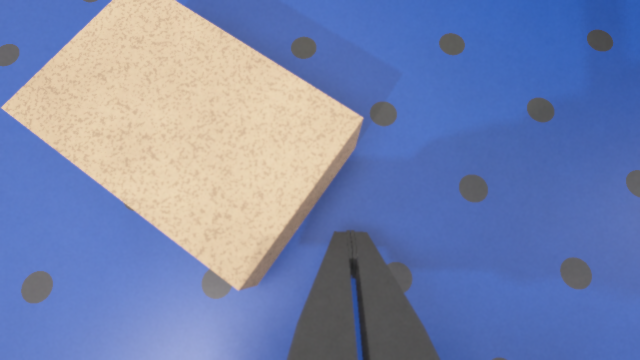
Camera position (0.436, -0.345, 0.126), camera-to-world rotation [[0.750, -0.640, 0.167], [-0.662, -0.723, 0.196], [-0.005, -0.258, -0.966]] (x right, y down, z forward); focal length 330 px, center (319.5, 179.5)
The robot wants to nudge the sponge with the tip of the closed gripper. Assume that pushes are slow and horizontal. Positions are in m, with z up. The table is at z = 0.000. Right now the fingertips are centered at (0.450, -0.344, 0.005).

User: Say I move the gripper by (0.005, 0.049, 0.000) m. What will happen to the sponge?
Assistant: It slides, and turns counterclockwise by about 15° (seen from above).
